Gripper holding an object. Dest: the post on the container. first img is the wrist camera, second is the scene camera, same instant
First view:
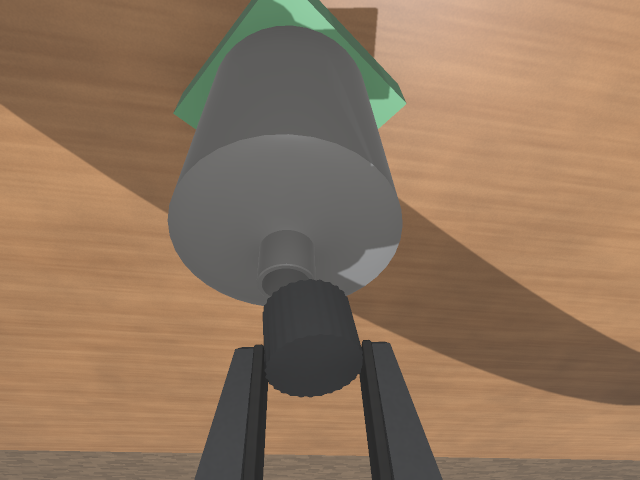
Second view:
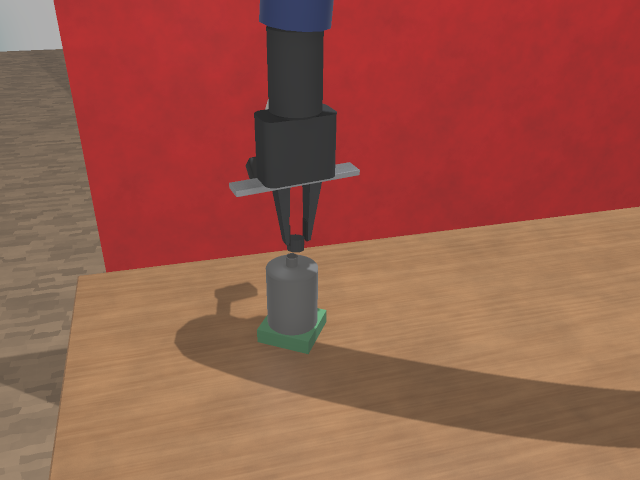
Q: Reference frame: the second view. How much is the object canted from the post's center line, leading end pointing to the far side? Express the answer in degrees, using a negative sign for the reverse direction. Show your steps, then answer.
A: If it were straight, the object would be seen about 59° from end-on
It's seen about 68° from end-on
Its rear end leans 68 - 59 = 9° to the far side, so its leading end points to the near side
Answer: -9
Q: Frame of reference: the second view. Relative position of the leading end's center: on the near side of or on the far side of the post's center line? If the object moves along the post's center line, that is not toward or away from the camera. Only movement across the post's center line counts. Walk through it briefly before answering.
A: The second view: leading end at [295, 249], post at [291, 256]
The first view: leading end at [306, 311], post at [286, 284]
Let g be the gap along the axis, d the offset away from the second view's camera, and s the offset to the right in the second view
s ≈ 3.8 mm
In the second view it looks 6.7 mm out along the axis: 0.85 g + 0.52 d = 6.7
In the first view it looks 5.2 mm out along the axis: 0.76 g - 0.61 d + 0.2 s = 5.2
Solving: g = 7.0 mm, d = 1.4 mm
Answer: far side
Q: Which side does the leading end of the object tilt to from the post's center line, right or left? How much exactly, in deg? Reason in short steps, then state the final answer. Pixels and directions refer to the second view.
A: Leading end at [295, 249]
10 mm back along its center line: [295, 240]
If it were straight, that would be at [295, 240]
The difference has a component of 0.4 px right
At about 0.99 px/mm, that's 0.4 / 0.99 = 0.4 mm
Its rear end leans asin(0.4 / 10) = 2° that way, so its leading end points left
Answer: left, 2°
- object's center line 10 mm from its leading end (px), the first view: [312, 352]
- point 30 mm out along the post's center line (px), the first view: [282, 432]
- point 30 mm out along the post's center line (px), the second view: [291, 230]
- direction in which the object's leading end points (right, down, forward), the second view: [-0.05, 0.93, 0.36]
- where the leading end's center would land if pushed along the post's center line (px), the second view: [295, 255]
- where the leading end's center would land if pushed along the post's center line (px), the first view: [305, 284]
